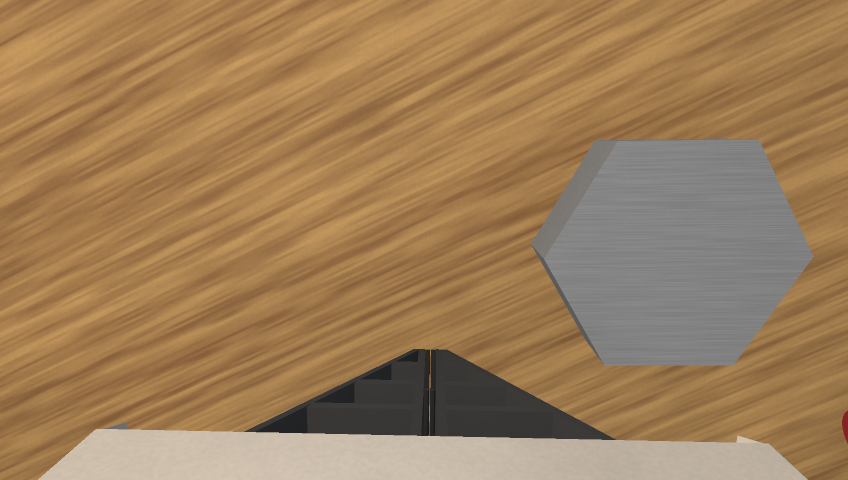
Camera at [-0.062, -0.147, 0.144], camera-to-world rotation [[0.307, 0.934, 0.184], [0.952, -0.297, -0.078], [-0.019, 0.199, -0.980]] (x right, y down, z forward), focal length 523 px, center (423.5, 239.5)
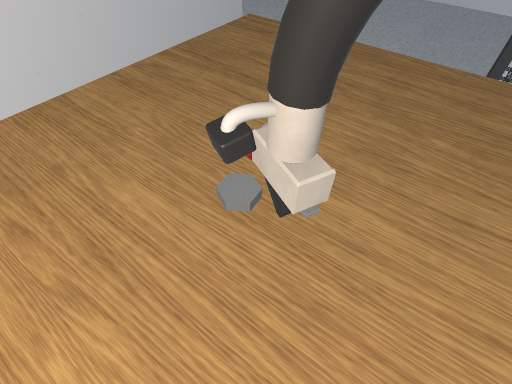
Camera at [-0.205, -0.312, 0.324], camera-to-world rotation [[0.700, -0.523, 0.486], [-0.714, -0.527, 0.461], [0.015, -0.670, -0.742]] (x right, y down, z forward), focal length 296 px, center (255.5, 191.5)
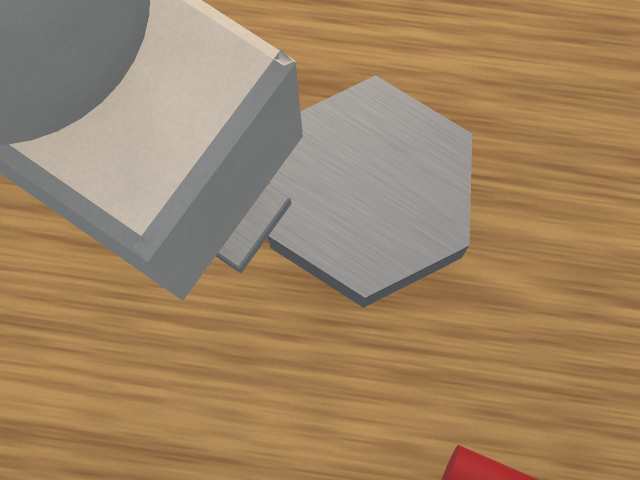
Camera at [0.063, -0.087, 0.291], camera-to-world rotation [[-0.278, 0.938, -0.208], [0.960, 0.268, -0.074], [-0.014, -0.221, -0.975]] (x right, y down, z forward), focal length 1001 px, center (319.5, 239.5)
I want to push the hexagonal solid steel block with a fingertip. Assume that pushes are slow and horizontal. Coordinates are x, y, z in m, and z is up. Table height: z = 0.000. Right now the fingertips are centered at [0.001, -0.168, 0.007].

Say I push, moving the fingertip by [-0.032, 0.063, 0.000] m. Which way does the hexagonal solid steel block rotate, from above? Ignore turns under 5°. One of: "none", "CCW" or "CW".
CW

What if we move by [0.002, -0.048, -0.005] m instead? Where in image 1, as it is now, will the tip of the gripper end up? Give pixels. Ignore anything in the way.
[277, 415]
